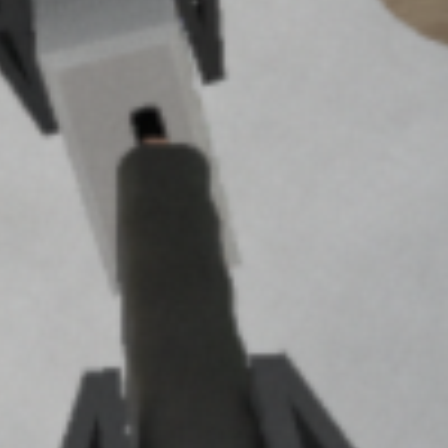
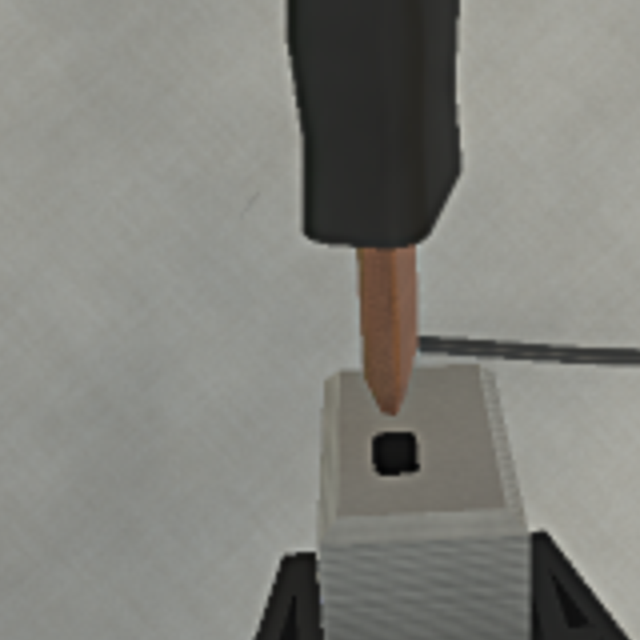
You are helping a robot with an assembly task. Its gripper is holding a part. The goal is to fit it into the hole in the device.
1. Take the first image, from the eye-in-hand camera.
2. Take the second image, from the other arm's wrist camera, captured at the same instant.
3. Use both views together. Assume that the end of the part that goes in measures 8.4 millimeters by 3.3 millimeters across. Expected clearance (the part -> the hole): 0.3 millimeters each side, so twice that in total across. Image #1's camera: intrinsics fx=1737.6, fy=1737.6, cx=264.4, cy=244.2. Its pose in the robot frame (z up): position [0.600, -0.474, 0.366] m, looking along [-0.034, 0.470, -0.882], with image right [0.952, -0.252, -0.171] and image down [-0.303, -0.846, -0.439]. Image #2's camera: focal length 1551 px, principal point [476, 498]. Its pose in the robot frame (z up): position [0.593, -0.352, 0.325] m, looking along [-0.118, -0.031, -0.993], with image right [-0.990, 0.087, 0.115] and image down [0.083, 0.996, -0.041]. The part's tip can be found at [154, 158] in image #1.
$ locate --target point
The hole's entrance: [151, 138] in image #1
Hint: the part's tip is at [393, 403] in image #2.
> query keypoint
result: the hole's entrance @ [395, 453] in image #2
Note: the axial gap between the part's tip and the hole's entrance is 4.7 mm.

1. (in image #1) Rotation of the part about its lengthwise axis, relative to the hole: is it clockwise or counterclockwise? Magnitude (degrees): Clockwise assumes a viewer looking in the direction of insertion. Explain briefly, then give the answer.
Across its tip, its midline runs from [148, 158] to [160, 158]
Matched to the hole, that would run from [148, 159] to [160, 156]
So it's rolled about 15° clockwise
Answer: 15° clockwise

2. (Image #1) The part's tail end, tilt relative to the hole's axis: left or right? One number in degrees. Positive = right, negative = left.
-1

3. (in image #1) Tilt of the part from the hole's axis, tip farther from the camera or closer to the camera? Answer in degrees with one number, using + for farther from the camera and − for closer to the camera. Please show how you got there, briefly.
If it were straight, the part would be seen about 30° from end-on
It's seen about 22° from end-on
Its tail end leans 30 - 22 = 8° closer to the camera, so its tip points farther from the camera
Answer: 8
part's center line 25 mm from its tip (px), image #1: [166, 246]
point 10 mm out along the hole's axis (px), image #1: [159, 180]
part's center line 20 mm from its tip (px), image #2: [384, 186]
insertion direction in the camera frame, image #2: [0.02, 0.90, 0.44]
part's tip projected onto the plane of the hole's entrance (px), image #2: [396, 453]
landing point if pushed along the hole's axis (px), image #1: [151, 138]

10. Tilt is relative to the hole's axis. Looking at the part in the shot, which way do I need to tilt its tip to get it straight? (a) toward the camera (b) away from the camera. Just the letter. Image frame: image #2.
a

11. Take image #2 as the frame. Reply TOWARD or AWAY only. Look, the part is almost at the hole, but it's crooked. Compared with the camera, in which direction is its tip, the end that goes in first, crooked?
AWAY
